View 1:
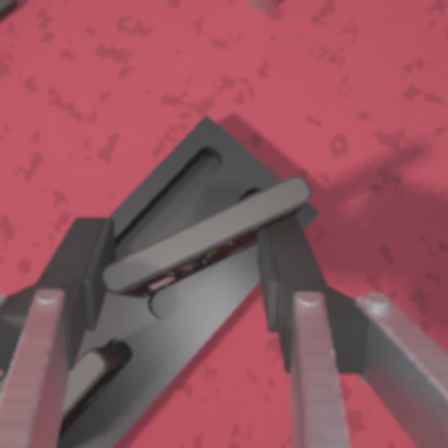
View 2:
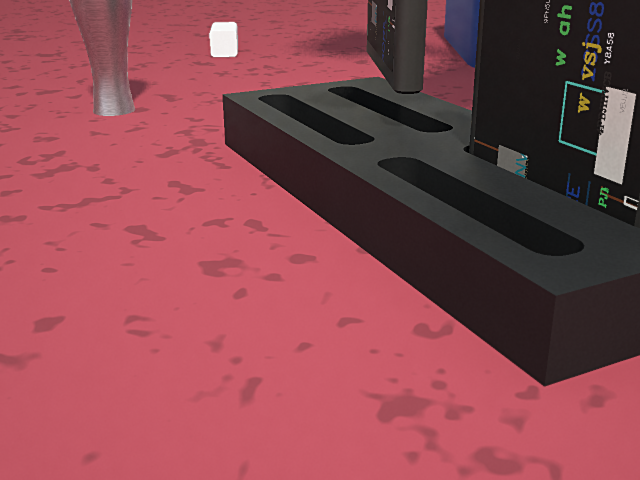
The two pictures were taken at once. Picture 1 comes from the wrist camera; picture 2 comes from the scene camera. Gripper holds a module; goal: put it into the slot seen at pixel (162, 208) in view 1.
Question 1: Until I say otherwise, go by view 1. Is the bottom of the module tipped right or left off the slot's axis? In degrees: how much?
0°
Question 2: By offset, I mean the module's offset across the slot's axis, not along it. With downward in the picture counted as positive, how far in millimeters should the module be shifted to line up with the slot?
-19.6 mm
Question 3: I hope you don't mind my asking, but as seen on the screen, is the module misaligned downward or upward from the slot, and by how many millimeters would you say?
Downward, 19.6 mm
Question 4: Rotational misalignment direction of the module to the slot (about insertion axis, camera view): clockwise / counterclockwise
clockwise
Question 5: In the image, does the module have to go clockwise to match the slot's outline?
No.
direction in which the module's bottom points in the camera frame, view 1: [0.05, 0.25, 0.97]
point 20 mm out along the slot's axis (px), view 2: (309,49)
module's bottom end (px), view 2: (391,71)
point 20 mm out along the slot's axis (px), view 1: (158,198)
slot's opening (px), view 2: (310,116)
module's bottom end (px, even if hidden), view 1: (209,254)
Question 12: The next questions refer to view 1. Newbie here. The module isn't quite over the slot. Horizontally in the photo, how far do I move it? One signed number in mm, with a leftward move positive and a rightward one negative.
+18.2 mm
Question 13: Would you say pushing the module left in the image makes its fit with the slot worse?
No
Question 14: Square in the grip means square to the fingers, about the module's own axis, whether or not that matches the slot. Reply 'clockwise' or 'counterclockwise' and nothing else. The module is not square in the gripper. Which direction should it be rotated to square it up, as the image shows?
clockwise
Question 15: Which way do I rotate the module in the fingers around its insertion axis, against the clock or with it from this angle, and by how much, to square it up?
With the clock, 26°
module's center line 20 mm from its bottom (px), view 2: (394,3)
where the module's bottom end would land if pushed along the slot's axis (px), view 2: (390,107)
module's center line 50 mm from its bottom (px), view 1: (207,238)
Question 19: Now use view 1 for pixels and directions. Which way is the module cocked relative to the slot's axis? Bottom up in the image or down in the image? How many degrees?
up, 1°
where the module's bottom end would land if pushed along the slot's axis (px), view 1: (209,257)
